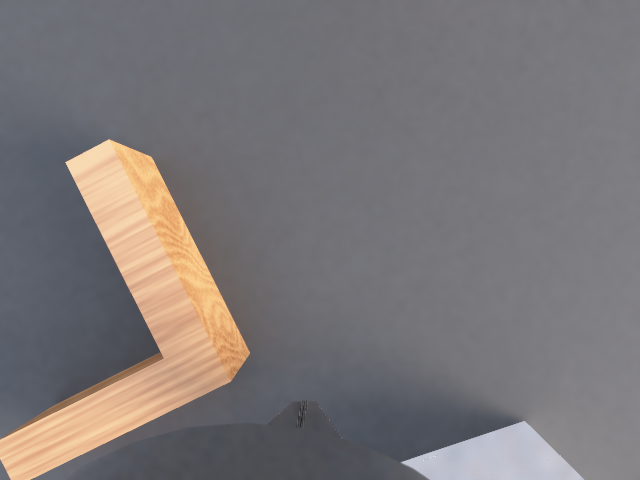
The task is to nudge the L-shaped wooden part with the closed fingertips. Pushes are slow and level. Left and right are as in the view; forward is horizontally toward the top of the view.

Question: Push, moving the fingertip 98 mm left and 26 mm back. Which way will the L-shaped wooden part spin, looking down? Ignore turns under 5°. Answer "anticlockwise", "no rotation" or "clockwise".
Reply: no rotation
